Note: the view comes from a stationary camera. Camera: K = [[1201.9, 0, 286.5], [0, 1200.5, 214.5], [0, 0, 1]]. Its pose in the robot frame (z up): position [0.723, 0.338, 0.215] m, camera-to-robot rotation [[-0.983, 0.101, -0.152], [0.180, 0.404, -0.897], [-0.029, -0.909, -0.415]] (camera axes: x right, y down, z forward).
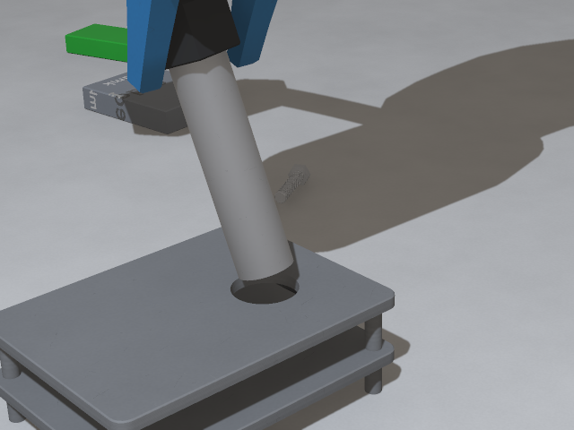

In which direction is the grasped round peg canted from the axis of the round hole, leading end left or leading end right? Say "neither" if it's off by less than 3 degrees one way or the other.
right
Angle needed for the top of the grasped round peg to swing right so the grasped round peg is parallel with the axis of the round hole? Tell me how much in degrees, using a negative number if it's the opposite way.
15.1
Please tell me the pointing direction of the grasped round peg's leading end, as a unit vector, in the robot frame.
[-0.23, 0.19, -0.95]
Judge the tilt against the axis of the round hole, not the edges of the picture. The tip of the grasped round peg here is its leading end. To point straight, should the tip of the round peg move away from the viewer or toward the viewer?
away
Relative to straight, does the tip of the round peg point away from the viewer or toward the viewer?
toward
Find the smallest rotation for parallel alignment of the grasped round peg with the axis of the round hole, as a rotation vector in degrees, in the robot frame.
[-11, -14, 0]
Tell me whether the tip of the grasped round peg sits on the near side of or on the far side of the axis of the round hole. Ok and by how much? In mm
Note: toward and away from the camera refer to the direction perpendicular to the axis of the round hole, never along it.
far side, 1 mm
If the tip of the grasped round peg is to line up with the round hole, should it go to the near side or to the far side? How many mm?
near side, 1 mm
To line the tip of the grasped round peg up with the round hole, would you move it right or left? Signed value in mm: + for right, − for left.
-1
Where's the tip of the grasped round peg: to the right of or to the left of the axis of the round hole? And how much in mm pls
right, 1 mm
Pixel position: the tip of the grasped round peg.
[266, 268]
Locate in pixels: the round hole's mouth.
[264, 287]
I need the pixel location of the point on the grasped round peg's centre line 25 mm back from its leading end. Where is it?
[239, 186]
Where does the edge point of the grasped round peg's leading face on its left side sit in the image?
[238, 276]
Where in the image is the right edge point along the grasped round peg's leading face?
[293, 259]
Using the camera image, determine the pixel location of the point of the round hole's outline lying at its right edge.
[299, 286]
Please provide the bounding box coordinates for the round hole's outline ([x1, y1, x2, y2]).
[230, 271, 299, 304]
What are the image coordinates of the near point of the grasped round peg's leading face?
[265, 277]
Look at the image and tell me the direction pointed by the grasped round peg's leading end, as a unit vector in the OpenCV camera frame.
[0.29, 0.92, 0.26]
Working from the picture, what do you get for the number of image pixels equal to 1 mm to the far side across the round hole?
1.6
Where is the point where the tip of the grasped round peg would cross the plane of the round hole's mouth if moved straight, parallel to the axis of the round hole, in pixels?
[266, 286]
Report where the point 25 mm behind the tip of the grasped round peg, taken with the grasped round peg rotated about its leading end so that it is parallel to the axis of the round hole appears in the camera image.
[262, 187]
